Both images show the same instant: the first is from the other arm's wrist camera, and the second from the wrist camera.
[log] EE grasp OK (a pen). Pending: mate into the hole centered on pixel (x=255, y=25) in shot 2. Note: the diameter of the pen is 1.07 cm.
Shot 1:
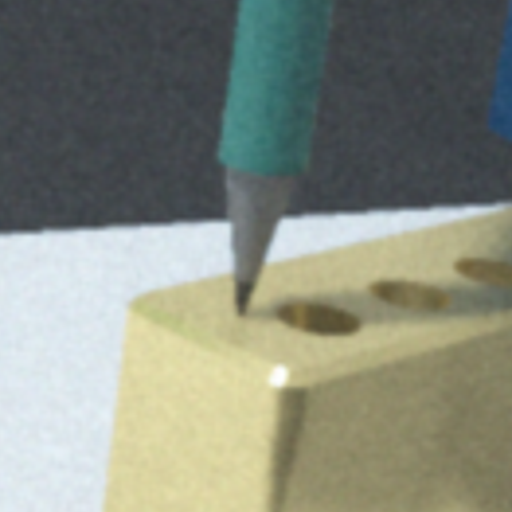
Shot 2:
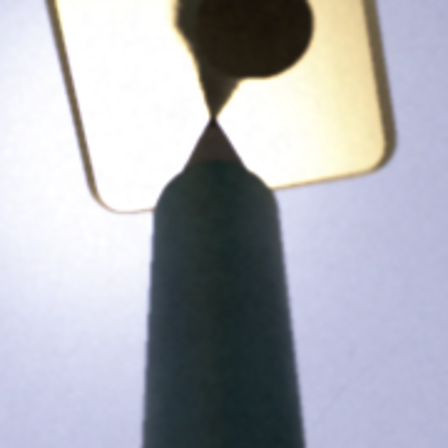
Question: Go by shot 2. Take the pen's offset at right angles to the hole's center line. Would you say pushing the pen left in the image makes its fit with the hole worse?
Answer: Yes

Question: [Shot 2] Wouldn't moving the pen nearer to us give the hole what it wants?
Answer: Yes
